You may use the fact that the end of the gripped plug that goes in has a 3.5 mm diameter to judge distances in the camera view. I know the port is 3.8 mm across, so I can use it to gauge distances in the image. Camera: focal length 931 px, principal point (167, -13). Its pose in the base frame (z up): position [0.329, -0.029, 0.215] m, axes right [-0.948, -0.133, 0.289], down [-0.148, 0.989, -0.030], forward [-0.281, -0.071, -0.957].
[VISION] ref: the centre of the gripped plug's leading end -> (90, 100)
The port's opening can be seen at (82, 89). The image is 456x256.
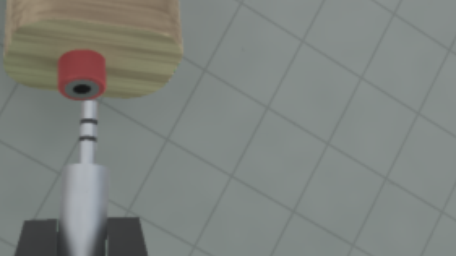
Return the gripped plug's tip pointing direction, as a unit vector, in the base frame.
[0.00, -0.93, -0.36]

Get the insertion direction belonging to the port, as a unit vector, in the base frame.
[0.00, -0.81, -0.59]

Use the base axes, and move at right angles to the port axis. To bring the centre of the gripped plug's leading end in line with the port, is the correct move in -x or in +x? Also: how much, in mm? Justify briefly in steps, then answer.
Move right ≈ -1.6 mm, along [-0.97, -0.15, 0.20]
Move away from the camera ≈ -1.1 mm, along [-0.25, 0.57, -0.78]
x: -1.6 × -0.97 + -1.1 × -0.25 = 1.8 mm
=> +x, 1.8 mm

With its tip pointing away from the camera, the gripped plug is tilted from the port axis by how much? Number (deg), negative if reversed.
-14

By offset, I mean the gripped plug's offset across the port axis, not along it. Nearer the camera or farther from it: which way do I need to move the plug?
Nearer the camera.

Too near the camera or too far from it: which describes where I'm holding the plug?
Too far from it.

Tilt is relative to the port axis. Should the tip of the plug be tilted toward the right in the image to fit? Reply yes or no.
no

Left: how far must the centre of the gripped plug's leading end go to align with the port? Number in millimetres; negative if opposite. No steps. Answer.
1.6

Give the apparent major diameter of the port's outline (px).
19 px

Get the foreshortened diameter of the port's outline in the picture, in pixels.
10 px

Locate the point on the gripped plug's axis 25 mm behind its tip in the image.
(82, 226)

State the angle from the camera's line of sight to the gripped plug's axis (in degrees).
73°

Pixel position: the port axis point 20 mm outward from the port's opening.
(82, 178)

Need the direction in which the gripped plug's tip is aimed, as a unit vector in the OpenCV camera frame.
[0.02, -0.91, 0.41]

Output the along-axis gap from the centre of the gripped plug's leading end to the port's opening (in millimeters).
2.1 mm

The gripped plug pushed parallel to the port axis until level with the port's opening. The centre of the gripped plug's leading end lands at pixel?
(90, 91)

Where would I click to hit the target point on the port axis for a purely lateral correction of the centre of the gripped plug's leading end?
(82, 98)
